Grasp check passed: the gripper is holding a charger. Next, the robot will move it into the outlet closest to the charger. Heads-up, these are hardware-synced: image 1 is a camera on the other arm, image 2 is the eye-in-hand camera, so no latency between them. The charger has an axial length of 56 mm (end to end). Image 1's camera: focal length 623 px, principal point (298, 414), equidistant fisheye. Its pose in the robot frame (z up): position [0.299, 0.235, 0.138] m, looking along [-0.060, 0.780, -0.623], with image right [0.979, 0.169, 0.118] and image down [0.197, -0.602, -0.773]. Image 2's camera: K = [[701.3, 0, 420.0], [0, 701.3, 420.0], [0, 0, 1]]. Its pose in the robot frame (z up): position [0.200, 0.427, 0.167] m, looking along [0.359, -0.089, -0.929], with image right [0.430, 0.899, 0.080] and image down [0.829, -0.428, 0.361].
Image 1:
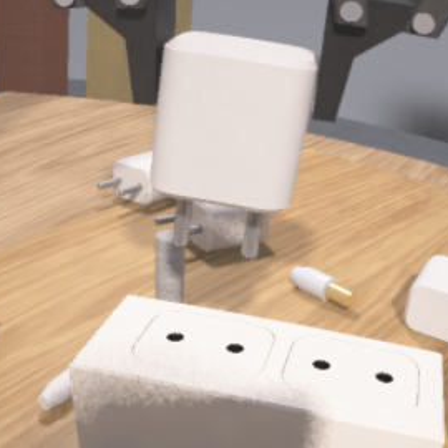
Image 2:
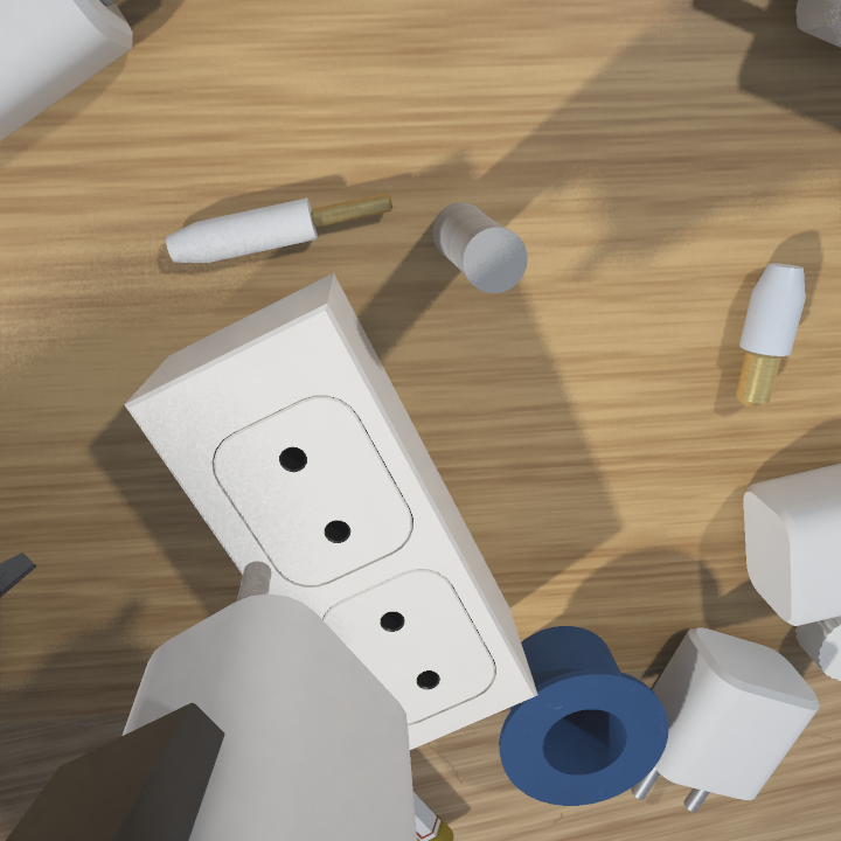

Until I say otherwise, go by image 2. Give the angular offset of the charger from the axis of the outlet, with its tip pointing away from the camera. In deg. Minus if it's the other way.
-5

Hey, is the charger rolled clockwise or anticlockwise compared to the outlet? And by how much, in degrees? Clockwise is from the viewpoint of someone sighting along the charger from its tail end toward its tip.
anticlockwise, 7°

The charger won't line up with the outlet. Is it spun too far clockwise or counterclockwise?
It's spun 7° too far counterclockwise.

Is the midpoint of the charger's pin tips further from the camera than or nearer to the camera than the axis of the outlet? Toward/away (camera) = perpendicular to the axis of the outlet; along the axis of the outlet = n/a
further

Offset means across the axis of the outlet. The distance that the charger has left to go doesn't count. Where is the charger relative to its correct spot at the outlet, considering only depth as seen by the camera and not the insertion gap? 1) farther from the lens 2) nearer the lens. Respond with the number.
1

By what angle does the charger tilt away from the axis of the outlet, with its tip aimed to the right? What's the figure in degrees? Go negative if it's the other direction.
-1
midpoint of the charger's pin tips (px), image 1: (214, 248)
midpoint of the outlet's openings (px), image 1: (204, 342)
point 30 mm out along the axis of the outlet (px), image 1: (209, 252)
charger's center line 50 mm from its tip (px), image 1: (242, 67)
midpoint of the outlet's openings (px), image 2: (315, 496)
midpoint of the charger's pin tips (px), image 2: (293, 607)
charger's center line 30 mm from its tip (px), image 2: (275, 766)
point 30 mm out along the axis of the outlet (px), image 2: (305, 578)
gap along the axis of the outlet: 33 mm
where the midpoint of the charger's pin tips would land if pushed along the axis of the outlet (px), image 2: (307, 512)
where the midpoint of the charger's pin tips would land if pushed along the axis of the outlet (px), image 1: (209, 349)
